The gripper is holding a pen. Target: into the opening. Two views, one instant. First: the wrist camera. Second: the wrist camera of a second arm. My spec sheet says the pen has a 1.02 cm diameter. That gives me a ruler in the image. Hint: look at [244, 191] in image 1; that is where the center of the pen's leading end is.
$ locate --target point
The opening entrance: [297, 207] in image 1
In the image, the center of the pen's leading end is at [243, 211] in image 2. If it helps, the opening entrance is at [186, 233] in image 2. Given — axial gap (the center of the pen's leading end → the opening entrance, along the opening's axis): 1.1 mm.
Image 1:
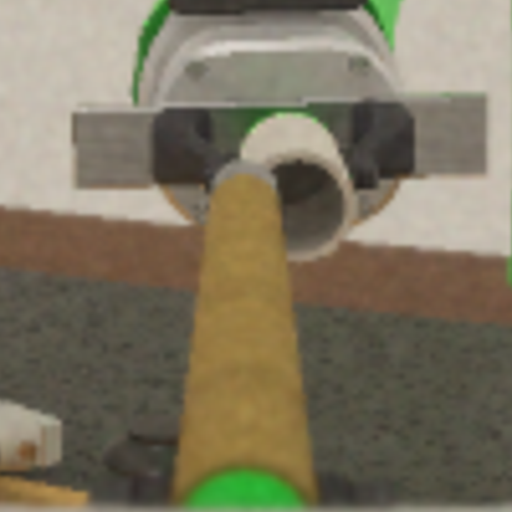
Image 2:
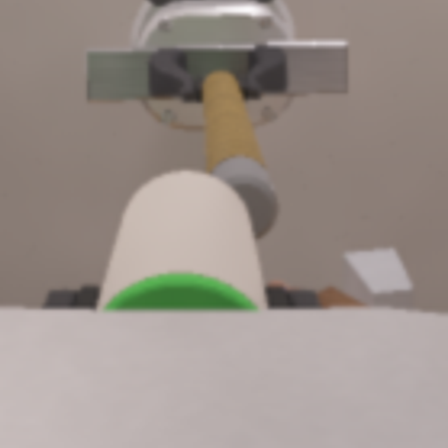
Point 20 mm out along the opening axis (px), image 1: [302, 233]
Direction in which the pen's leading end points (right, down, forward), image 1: [-0.01, -0.12, 0.99]
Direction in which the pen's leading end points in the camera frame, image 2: [-0.01, 0.10, -0.99]
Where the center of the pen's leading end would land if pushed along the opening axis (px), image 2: [243, 213]
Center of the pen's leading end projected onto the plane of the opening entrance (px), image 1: [244, 189]
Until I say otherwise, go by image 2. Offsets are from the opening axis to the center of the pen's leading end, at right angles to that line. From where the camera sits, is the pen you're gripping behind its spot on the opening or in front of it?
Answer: In front
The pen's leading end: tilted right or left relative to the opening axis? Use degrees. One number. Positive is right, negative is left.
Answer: 0
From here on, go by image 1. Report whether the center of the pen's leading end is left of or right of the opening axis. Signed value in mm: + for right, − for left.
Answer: -8.3
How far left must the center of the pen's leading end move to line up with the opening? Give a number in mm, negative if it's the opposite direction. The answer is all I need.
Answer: -8.3
